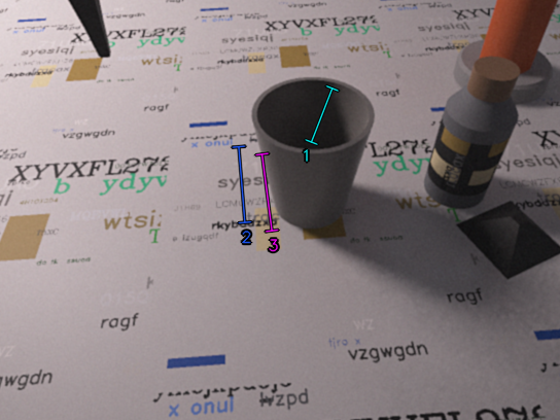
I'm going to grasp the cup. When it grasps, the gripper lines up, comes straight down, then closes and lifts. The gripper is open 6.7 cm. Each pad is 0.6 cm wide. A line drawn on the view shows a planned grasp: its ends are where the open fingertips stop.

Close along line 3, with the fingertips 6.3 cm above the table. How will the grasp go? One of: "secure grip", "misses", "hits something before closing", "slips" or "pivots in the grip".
hits something before closing
